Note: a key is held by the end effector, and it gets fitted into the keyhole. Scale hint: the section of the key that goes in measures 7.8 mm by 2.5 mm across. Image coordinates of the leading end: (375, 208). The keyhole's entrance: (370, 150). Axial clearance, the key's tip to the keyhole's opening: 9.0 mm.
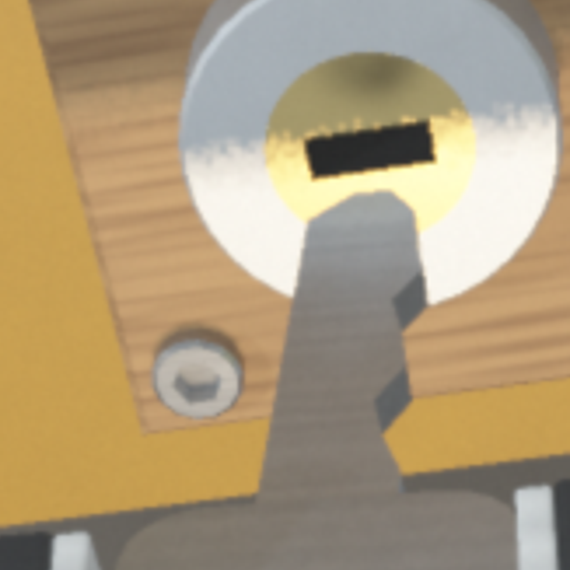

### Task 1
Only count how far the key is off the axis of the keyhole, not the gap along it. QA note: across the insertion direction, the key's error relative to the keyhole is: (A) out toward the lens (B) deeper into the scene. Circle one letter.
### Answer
A

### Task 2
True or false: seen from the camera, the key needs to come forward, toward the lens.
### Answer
False

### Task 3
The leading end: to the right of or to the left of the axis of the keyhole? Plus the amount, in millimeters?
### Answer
0.5 mm right

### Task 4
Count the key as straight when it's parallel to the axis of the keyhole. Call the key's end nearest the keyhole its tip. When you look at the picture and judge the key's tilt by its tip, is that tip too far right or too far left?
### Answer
The tip is too far right.

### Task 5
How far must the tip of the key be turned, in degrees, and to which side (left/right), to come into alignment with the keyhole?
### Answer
3 degrees, left

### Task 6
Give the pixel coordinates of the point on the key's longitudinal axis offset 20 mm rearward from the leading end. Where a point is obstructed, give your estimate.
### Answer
(350, 383)

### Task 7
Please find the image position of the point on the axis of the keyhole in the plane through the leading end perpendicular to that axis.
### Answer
(367, 219)

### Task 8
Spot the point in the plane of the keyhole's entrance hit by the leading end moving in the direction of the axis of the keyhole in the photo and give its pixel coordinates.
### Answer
(378, 139)

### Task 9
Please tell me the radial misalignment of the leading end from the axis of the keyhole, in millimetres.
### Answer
1.0
